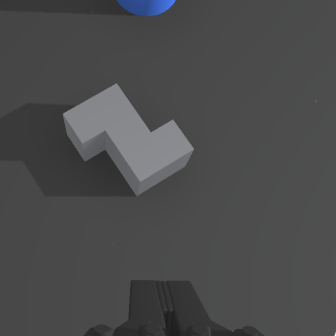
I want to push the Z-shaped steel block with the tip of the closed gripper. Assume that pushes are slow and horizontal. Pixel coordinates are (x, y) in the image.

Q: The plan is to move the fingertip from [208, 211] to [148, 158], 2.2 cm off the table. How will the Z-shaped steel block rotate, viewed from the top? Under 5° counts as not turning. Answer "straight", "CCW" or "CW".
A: straight
